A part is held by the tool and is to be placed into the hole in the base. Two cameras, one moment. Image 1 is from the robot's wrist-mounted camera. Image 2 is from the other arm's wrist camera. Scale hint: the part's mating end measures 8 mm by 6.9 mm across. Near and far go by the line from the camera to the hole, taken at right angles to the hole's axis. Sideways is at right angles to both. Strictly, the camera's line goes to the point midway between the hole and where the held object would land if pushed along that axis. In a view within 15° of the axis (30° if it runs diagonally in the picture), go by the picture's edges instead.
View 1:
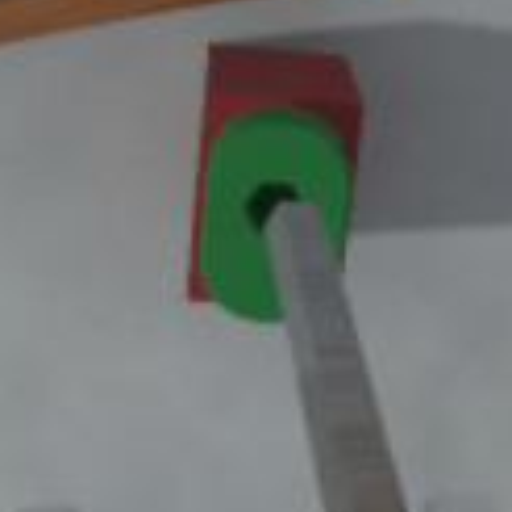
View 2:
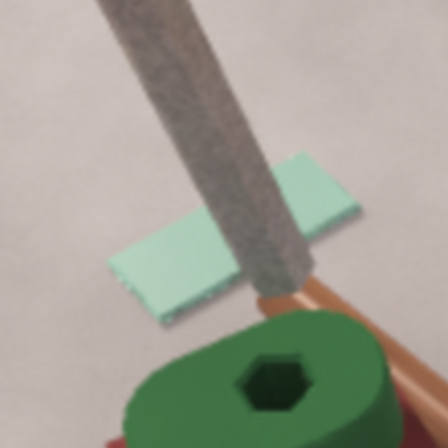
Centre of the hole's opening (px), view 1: (275, 208)
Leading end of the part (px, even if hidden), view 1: (294, 223)
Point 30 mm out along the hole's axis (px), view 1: (282, 279)
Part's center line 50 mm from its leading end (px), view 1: (348, 438)
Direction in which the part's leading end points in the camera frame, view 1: [-0.11, -0.64, 0.76]
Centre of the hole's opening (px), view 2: (276, 382)
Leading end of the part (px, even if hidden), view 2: (281, 272)
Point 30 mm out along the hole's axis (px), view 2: (221, 202)
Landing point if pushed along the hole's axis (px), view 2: (311, 378)
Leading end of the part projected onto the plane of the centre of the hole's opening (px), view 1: (289, 185)

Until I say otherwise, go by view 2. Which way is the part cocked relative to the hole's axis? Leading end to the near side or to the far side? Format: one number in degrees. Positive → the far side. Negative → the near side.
+6

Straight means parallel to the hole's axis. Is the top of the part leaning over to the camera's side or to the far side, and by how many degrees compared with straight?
To the camera's side, 6 degrees.

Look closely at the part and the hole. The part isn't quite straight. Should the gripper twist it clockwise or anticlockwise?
clockwise

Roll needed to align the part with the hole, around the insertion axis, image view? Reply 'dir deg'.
cw 7

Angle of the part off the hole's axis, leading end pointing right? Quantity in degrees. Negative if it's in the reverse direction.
+7
